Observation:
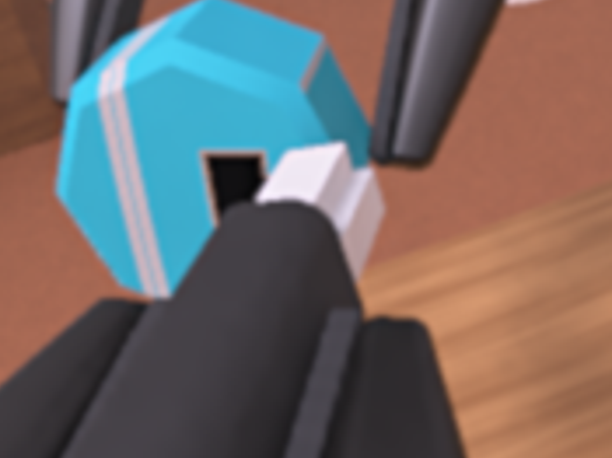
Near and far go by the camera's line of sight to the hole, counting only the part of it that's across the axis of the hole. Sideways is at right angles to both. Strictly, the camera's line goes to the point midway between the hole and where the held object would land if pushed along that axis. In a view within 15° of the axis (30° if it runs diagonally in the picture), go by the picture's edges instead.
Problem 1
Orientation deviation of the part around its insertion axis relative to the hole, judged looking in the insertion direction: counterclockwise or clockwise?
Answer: counterclockwise
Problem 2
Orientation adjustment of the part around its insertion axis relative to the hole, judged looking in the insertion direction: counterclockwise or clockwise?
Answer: clockwise
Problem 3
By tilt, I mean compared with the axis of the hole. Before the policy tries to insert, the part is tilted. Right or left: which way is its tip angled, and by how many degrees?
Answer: Right, 5 degrees
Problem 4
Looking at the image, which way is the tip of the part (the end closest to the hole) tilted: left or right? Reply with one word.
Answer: right
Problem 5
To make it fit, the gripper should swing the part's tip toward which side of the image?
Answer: Left
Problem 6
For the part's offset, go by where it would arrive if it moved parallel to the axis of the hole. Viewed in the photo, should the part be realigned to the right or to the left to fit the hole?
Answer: Left
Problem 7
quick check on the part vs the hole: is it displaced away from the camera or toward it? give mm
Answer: toward the camera, 11 mm
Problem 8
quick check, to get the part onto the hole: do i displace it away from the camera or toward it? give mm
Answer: away from the camera, 11 mm
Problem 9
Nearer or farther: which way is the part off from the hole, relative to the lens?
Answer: Nearer
